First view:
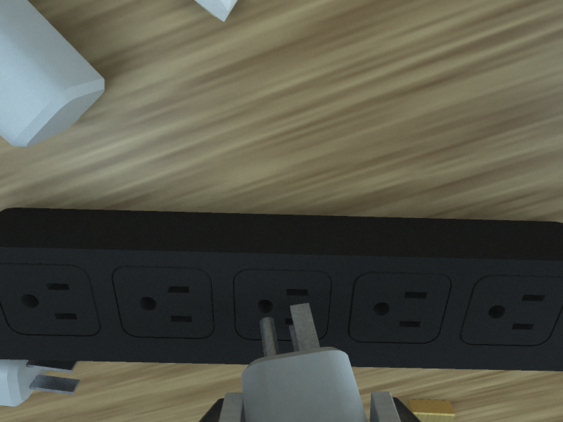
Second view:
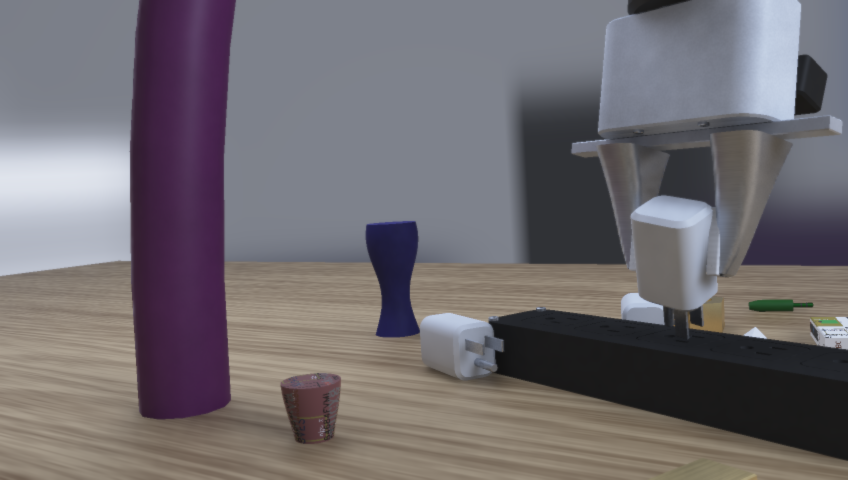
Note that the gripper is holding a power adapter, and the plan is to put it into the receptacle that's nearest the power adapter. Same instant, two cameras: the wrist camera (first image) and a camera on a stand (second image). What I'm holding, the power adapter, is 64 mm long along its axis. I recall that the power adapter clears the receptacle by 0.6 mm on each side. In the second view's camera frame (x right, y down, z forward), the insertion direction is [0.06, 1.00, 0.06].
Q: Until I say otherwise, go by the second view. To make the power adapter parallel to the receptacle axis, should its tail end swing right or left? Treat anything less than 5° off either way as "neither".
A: neither

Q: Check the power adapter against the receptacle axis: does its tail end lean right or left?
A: Left

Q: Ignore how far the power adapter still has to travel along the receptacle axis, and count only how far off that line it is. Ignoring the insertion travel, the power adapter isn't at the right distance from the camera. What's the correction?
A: Move it farther from the camera.

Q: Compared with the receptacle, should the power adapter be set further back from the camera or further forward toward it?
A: Further back

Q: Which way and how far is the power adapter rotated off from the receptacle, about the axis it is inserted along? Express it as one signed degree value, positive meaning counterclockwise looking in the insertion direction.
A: +2°

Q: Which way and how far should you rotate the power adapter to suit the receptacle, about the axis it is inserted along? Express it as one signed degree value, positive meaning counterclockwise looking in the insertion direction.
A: -2°

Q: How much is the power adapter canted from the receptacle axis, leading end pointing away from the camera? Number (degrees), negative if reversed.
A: 21

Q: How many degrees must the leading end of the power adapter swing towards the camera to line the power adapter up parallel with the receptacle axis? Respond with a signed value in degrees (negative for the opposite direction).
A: 21
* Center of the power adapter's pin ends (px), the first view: (283,317)
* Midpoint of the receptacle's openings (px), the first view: (281,306)
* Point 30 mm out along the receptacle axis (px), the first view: (279,376)
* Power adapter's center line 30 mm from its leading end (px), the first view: (301,409)
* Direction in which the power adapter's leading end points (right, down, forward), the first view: [-0.18, -0.69, 0.70]
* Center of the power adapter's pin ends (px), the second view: (680,328)
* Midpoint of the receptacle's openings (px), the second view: (679,337)
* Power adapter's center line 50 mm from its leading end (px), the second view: (672,235)
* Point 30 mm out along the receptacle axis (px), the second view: (677,275)
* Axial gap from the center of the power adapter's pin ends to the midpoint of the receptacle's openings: 4.8 mm
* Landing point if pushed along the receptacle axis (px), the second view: (680,338)
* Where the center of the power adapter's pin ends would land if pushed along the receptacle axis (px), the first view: (283,307)

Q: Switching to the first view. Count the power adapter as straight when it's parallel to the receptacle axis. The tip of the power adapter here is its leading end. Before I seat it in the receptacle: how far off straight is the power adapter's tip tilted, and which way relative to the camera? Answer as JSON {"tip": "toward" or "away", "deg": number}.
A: {"tip": "toward", "deg": 19}
